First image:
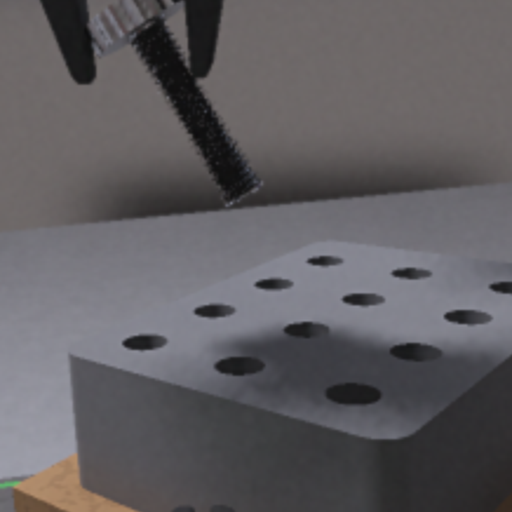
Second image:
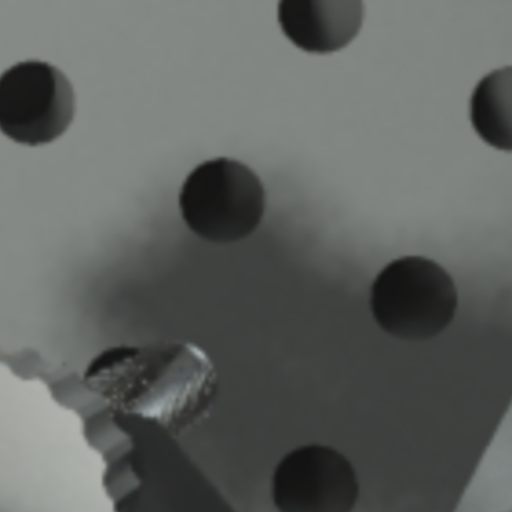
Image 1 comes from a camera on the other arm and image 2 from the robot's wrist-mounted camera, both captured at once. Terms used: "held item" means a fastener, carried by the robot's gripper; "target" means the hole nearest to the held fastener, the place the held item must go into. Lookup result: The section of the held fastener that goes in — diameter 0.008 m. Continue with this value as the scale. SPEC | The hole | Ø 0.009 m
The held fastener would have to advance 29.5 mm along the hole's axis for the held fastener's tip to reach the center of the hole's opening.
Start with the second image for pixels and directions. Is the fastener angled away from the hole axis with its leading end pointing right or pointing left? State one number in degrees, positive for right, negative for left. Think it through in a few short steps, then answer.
Leading end at (176, 382)
30 mm back along its center line: (39, 464)
If it were straight, that would be at (242, 480)
The difference has a component of 196.4 px left
At about 13.62 px/mm, that's 196.4 / 13.62 = 14.4 mm
Its back end leans asin(14.4 / 30) = 29° that way, so its leading end points right
Answer: 29
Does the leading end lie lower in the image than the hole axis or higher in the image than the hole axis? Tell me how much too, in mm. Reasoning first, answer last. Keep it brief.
Leading end at (176, 382), hole at (124, 388)
Gap along the axis ≈ 29.5 mm
Pushed straight in, it lands at (131, 316)
Its miss has a component of 72.5 px up in the image
Scale that way ≈ 9.44 px/mm
Offset = 72.5 / 9.44 = 7.7 mm
Answer: Higher, 7.7 mm
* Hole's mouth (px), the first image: (239, 365)
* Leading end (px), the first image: (244, 194)
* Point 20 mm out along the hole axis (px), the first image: (235, 257)
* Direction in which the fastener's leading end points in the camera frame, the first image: [0.52, 0.85, 0.10]
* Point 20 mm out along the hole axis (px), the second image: (152, 439)
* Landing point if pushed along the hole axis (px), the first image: (249, 350)
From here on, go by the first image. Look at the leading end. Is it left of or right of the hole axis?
Right
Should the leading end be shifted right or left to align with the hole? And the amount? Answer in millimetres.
Left, 1.9 mm
